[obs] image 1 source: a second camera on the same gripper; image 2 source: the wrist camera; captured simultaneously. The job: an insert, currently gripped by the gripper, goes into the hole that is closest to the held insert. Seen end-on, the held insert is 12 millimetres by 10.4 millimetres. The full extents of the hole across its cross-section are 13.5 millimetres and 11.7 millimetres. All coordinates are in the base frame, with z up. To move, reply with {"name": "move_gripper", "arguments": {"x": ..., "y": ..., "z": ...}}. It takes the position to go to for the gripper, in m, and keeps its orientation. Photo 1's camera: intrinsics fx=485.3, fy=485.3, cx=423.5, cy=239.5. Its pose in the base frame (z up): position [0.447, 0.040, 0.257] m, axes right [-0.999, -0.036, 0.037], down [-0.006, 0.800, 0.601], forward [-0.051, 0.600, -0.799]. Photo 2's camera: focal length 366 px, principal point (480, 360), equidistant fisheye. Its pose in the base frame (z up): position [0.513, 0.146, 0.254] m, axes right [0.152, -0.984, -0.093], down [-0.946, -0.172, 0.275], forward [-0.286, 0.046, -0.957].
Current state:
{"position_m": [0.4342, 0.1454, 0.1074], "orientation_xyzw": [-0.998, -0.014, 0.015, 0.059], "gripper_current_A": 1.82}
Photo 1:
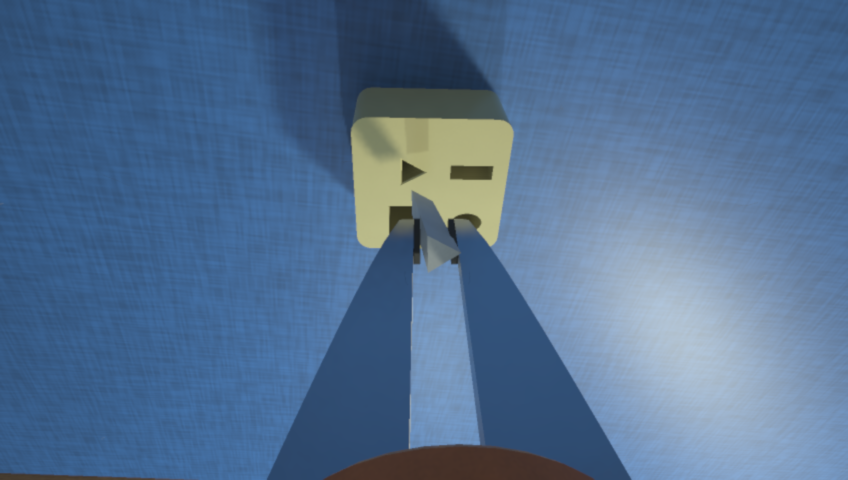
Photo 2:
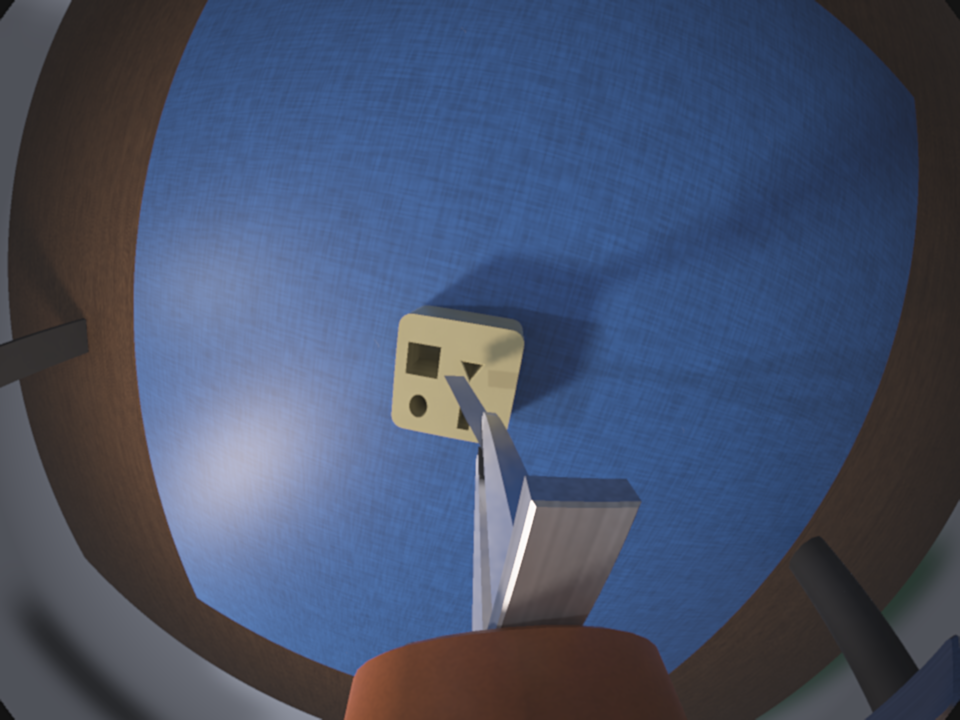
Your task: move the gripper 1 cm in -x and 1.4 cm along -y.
{"name": "move_gripper", "arguments": {"x": 0.4242, "y": 0.1314, "z": 0.1074}}
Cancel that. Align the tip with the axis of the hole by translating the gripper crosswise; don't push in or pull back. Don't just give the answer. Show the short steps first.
Now at [0.4342, 0.1454, 0.1074]
Move by [0.0046, -0.0087, 0.0000]
x: 0.4342 + 0.0046 = 0.4388
y: 0.1454 - 0.0087 = 0.1367
z: 0.1074 + 0.0000 = 0.1074
=> {"name": "move_gripper", "arguments": {"x": 0.4388, "y": 0.1367, "z": 0.1074}}
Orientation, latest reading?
[-0.998, -0.014, 0.015, 0.059]
